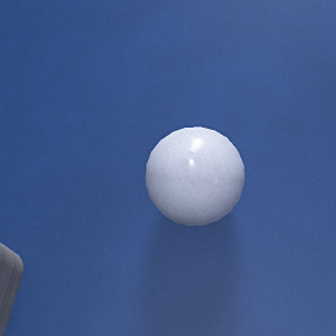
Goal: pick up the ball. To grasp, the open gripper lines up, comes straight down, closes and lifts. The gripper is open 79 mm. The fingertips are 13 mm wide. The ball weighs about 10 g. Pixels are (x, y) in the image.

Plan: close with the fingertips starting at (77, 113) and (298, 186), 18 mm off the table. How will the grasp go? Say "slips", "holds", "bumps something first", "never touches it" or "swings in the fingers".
holds
